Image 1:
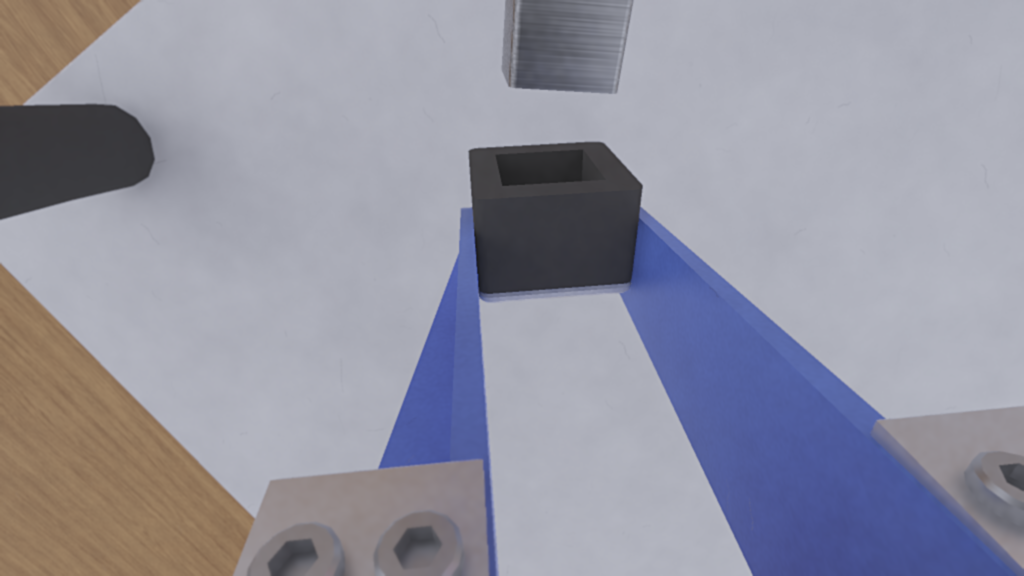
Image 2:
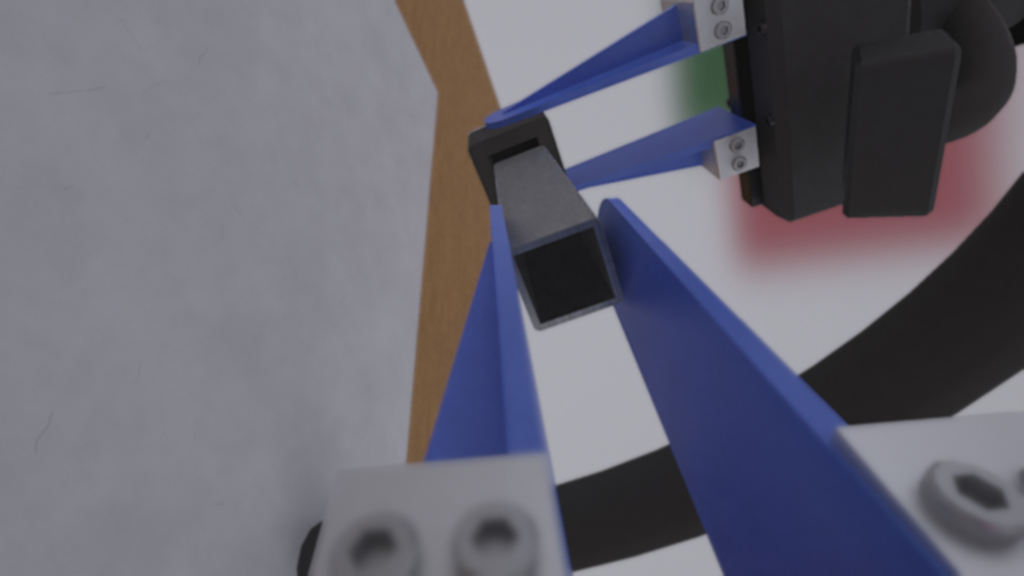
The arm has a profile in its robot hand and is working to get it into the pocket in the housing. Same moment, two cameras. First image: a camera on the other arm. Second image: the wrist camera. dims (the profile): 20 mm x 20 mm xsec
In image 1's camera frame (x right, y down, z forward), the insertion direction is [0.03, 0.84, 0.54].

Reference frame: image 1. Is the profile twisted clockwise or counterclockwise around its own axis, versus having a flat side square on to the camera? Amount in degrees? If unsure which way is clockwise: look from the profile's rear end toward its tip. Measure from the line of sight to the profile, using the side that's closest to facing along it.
11 degrees counterclockwise

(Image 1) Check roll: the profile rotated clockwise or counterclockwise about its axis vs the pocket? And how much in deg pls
0 degrees

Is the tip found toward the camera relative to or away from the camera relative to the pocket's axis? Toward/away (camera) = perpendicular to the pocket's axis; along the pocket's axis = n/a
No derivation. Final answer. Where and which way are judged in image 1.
Toward

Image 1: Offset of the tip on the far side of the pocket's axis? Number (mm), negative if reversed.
-1

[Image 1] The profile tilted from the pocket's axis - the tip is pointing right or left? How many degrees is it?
6 degrees left

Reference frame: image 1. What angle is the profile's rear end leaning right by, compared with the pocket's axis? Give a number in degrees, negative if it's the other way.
6

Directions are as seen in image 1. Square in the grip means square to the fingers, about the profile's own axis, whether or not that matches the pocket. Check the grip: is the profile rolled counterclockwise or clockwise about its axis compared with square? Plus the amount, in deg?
18 degrees counterclockwise
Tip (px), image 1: (555, 80)
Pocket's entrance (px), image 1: (546, 166)
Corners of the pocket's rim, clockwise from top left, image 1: (495, 154), (583, 149), (606, 179), (502, 186)
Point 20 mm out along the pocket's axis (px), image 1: (547, 65)
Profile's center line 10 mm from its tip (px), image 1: (562, 22)
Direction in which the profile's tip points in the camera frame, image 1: [-0.07, 0.84, 0.54]
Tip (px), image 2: (527, 180)
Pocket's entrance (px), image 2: (521, 170)
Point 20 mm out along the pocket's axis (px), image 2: (526, 187)
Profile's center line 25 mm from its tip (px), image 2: (534, 198)
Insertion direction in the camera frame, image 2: [-0.08, -0.51, 0.86]
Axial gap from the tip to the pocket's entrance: 17 mm
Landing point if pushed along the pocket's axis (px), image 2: (523, 166)
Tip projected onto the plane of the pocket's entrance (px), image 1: (554, 167)
